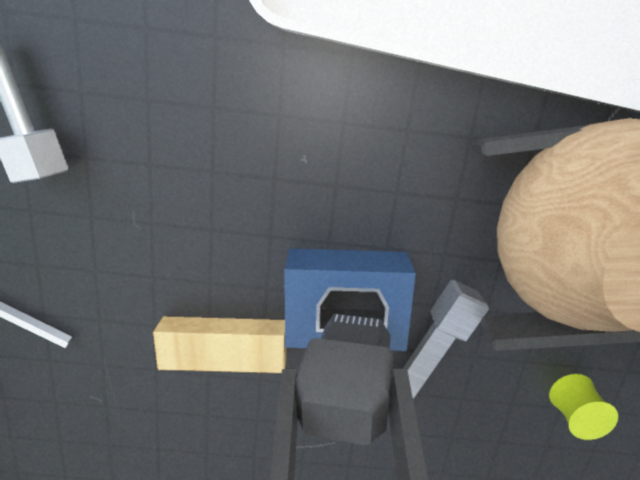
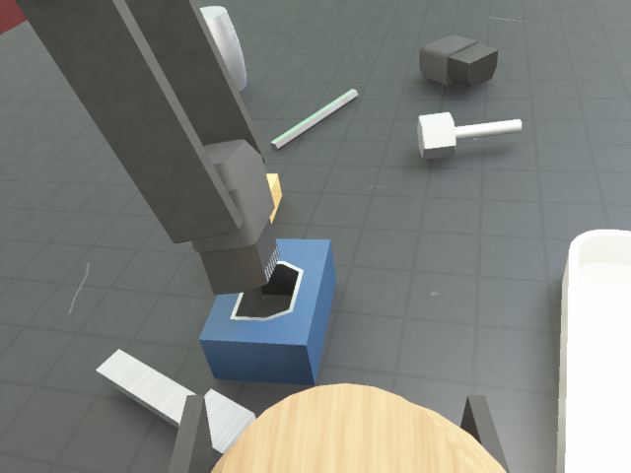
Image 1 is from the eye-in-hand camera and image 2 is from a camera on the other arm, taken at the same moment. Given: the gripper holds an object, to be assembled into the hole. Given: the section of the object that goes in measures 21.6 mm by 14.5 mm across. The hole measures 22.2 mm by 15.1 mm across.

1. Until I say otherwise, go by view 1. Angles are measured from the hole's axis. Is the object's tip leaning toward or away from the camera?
It's leaning toward the camera.
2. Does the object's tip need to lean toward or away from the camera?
It needs to lean away from the camera.
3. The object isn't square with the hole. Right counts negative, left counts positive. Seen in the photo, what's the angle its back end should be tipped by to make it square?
-12°
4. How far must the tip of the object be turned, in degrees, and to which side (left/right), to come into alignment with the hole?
12 degrees, left
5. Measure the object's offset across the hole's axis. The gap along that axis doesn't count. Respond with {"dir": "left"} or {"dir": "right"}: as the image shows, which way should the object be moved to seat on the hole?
{"dir": "left"}
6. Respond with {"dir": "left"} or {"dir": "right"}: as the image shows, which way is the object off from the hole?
{"dir": "right"}
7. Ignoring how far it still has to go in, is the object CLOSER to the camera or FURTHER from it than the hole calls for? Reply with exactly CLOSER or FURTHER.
FURTHER
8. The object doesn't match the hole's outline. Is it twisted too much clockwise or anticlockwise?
anticlockwise
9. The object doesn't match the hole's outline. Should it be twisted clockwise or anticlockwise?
clockwise
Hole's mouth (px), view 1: [352, 310]
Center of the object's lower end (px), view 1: [357, 334]
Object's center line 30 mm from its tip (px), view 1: [340, 405]
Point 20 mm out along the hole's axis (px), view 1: [356, 345]
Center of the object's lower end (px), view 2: [250, 272]
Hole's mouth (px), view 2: [269, 289]
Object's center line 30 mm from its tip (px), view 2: [220, 174]
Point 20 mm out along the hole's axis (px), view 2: [256, 237]
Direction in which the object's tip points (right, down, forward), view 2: [0.20, 0.88, 0.44]
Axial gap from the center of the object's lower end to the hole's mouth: 8 mm
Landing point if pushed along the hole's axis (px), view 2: [255, 292]
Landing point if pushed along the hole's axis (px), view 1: [355, 321]
